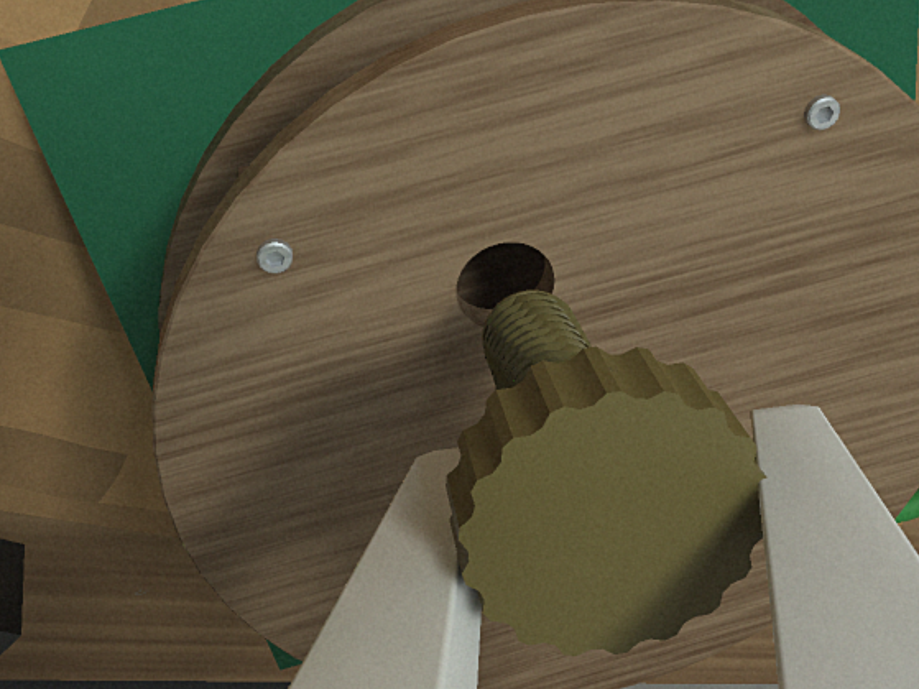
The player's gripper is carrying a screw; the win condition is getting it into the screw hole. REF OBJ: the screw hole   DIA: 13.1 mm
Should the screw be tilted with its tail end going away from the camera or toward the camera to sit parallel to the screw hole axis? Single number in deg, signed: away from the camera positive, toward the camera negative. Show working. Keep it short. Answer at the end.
Tip at (528,332)
30 mm back along its center line: (588,465)
If it were straight, that would be at (596,494)
The difference has a component of 28.4 px toward the camera
At about 7.36 px/mm, that's 28.4 / 7.36 = 3.9 mm
Its tail end leans asin(3.9 / 30) = 7° that way, so its tip points away from the camera
Final answer: 7
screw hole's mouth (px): (505,286)
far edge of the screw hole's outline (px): (521,324)
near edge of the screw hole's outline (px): (488,246)
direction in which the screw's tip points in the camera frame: [-0.16, -0.45, 0.88]
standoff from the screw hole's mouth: 11.2 mm
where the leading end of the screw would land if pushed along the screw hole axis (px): (508,285)
